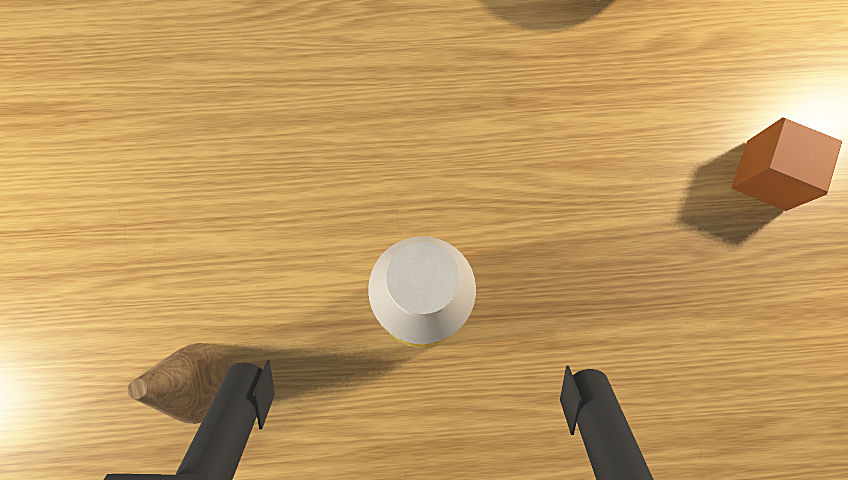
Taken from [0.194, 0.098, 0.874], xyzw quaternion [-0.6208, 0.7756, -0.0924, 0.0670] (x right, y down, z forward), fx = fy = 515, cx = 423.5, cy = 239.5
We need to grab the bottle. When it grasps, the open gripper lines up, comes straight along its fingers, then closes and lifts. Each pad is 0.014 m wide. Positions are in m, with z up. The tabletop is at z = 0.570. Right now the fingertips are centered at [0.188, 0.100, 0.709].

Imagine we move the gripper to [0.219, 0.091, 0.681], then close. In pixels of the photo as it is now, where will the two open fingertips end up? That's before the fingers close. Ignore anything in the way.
[301, 286] and [540, 291]

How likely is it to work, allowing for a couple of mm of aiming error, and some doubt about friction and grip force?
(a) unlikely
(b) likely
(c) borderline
a
